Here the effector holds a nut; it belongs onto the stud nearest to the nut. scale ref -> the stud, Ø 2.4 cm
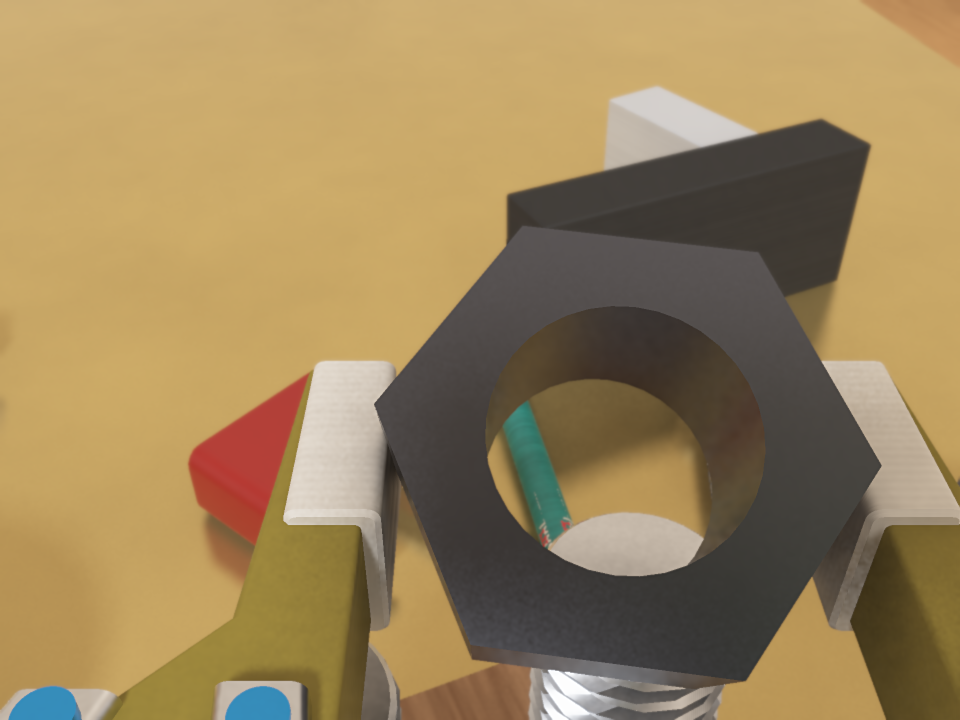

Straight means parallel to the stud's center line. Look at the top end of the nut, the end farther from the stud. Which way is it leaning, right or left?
Right

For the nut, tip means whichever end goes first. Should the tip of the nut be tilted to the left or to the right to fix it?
The tip should be tilted to the right.

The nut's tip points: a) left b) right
a

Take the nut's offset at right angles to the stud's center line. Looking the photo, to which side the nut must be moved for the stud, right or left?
Right

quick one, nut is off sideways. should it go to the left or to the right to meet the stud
to the right

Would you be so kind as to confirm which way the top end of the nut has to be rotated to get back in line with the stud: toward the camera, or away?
Away

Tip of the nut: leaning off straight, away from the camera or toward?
Away

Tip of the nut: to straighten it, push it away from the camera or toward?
Toward
